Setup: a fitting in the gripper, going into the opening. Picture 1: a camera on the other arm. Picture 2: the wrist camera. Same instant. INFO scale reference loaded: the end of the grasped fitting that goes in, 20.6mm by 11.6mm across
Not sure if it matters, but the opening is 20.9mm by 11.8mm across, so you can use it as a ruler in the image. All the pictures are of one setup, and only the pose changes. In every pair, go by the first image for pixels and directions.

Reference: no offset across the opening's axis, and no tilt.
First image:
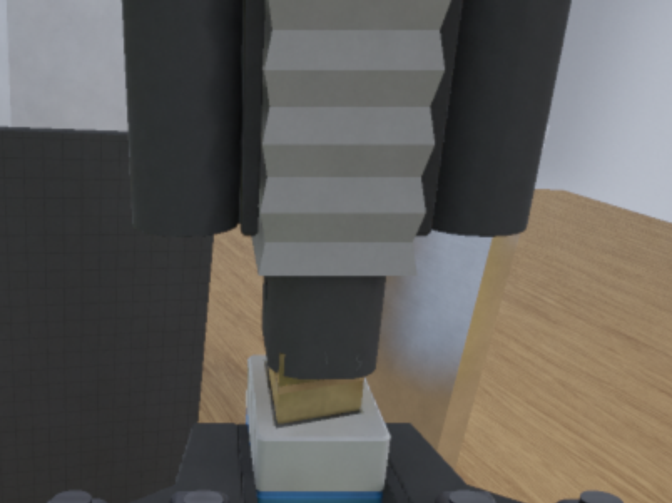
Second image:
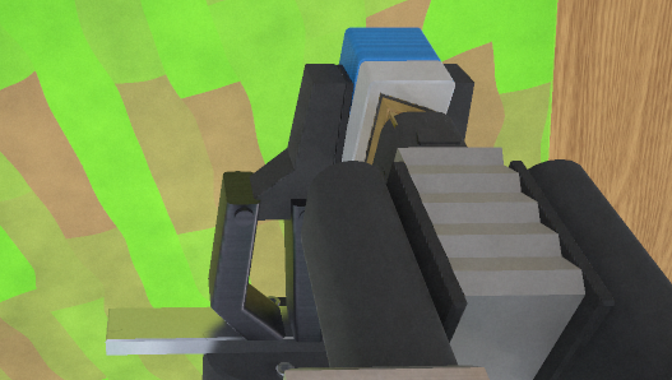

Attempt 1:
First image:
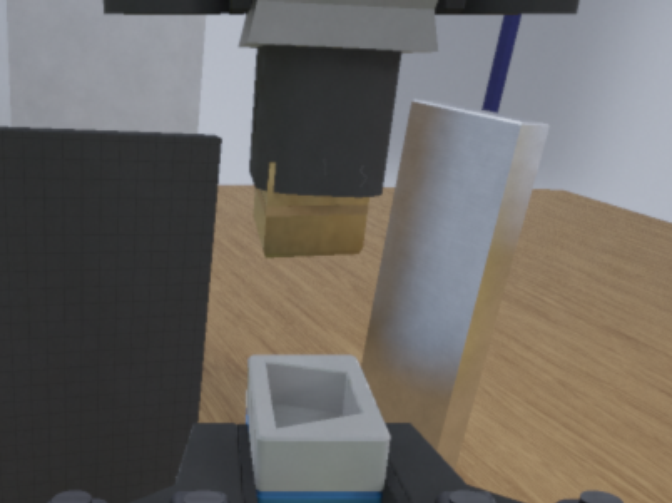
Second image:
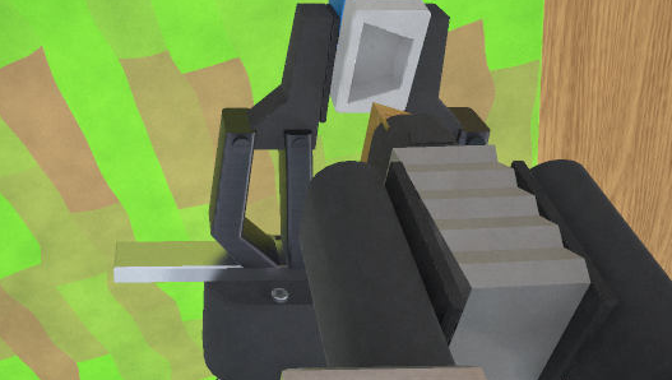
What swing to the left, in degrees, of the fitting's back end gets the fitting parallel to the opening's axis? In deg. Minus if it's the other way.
2

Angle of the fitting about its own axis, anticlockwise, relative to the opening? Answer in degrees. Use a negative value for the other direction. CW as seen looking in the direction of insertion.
0

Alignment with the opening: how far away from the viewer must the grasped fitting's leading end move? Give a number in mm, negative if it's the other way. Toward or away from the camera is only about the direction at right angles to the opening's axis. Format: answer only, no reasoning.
5

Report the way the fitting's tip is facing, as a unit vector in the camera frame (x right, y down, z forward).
[-0.04, 0.91, 0.42]
